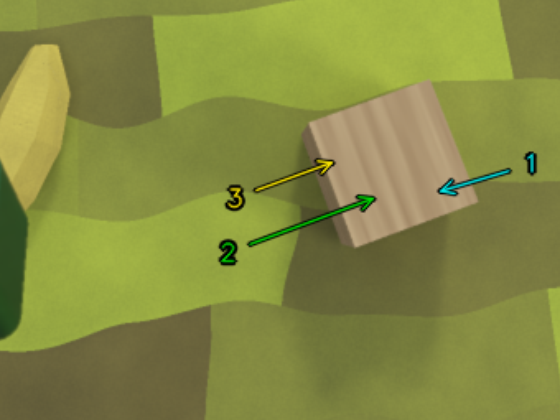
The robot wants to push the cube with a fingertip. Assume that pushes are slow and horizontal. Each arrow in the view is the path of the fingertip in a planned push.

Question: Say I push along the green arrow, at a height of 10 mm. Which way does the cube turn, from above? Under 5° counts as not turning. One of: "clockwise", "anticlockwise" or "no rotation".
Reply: anticlockwise
